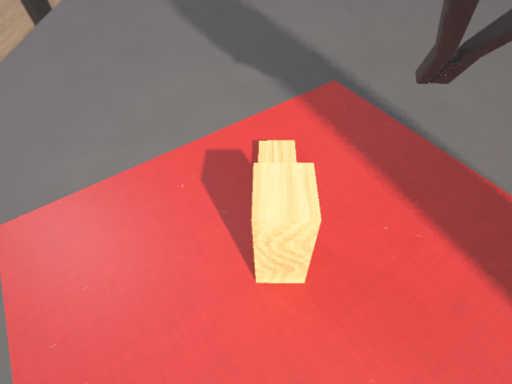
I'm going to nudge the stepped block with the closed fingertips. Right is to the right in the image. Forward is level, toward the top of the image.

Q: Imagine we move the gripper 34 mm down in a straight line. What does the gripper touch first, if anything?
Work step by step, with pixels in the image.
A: Path of the gripper's tip: [432, 76] to [412, 117]
Height above the table: 65 mm to 32 mm
Nothing is in the way.
Answer: Nothing
